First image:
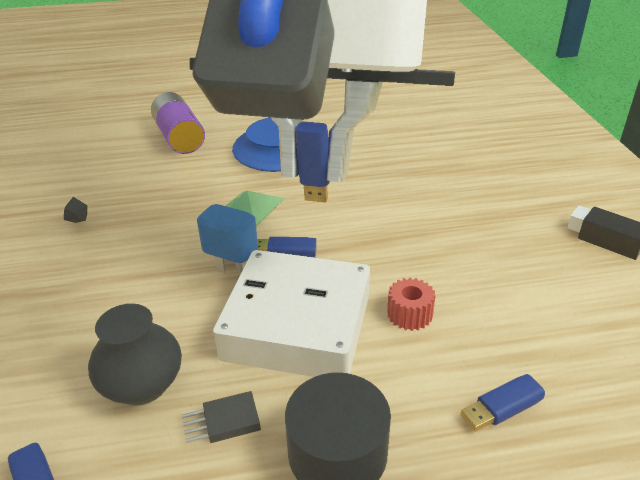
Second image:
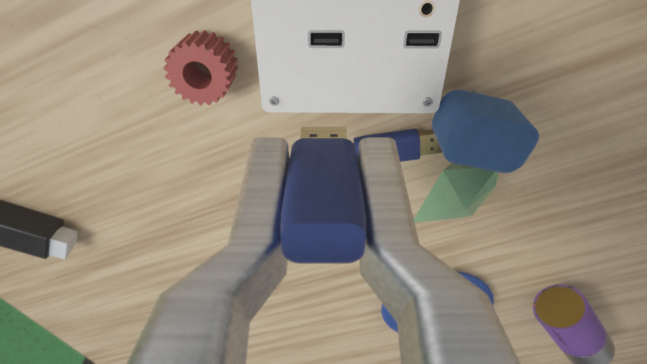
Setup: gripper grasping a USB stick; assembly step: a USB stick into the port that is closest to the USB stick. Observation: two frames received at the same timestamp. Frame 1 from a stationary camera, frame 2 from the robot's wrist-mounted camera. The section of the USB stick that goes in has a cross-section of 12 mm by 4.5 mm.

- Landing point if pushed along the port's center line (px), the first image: (318, 284)
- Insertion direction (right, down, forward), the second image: [0.02, -0.59, 0.80]
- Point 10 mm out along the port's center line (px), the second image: (326, 47)

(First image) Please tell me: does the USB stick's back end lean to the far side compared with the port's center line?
No

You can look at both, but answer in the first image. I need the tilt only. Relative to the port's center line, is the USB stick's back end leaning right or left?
Left

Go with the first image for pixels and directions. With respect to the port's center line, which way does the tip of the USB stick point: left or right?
Right
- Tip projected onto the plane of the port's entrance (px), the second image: (325, 57)
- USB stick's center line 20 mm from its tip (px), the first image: (314, 168)

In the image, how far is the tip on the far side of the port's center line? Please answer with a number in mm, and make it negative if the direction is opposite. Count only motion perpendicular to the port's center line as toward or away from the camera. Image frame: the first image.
+7
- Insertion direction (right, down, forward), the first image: [0.02, 0.79, 0.61]
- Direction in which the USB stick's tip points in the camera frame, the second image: [0.00, -0.54, 0.84]
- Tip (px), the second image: (323, 134)
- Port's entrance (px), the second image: (326, 39)
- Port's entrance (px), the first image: (315, 292)
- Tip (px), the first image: (316, 199)
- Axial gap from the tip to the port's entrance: 61 mm
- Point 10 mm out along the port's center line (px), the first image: (315, 279)
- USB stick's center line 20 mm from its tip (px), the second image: (323, 171)

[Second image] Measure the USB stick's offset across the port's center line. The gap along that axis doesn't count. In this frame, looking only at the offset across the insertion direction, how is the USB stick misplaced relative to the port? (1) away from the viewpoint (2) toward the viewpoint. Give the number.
1
